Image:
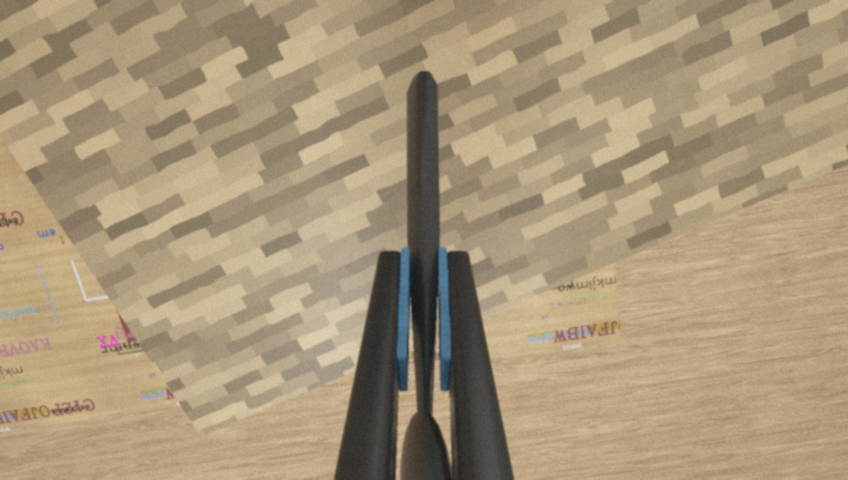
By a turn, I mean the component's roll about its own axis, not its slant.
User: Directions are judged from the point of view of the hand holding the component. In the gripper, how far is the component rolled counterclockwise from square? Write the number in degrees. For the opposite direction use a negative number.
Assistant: -27
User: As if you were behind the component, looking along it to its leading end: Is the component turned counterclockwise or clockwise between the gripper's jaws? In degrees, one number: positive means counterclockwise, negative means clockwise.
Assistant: -27
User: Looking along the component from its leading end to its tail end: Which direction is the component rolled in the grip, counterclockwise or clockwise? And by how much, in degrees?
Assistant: 27° counterclockwise
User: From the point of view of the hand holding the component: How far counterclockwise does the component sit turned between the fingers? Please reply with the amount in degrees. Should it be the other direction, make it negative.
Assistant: -27
